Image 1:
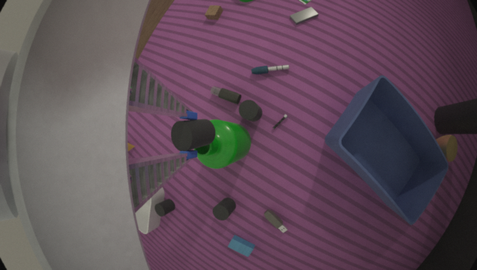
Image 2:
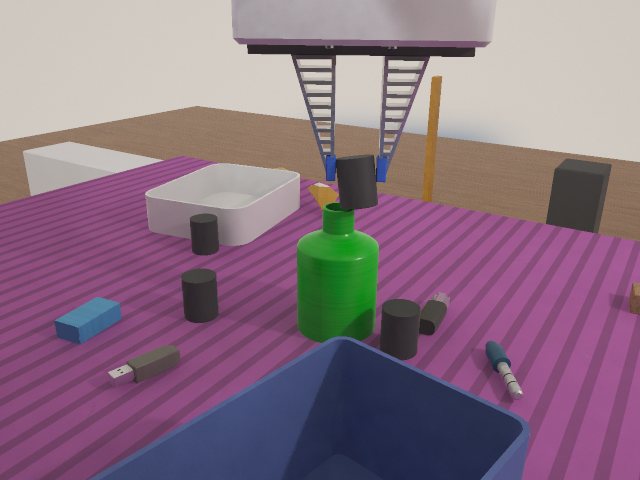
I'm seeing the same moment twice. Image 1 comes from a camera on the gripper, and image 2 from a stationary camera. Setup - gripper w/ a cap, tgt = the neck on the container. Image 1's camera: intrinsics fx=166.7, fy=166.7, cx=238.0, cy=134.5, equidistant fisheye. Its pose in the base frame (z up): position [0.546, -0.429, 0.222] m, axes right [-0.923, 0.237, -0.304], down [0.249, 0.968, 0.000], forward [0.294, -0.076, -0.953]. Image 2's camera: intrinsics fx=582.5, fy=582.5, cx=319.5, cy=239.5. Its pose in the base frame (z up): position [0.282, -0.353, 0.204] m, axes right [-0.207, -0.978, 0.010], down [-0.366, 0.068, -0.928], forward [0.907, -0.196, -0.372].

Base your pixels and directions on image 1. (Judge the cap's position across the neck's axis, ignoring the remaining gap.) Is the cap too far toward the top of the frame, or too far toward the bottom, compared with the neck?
Too far toward the top
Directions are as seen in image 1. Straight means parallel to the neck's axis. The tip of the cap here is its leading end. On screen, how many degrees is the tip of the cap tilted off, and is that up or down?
7°, up
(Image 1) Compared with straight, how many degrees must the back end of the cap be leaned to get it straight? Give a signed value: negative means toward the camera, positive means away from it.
-10°
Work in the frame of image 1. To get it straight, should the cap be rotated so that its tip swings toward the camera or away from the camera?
Away from the camera
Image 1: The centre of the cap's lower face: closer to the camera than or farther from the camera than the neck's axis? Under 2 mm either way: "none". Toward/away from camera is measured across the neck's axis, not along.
Closer
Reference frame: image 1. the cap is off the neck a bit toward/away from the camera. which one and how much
toward, 5.4 mm
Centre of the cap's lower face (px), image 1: [205, 132]
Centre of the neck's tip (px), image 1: [201, 145]
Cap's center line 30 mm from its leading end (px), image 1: [181, 136]
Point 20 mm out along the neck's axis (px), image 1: [190, 147]
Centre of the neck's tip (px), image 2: [338, 206]
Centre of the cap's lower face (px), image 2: [359, 206]
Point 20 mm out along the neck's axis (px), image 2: [339, 176]
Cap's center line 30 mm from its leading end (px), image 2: [354, 158]
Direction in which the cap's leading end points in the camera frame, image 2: [0.11, 0.97, 0.21]
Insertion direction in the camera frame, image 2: [-0.01, 0.93, 0.37]
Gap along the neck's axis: 2.5 mm
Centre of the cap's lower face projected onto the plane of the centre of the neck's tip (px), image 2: [359, 209]
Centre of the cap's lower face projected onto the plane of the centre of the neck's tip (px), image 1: [206, 132]
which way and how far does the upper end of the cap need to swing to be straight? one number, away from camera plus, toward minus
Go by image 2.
-9°
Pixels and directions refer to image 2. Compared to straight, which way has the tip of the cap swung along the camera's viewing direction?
Toward the camera
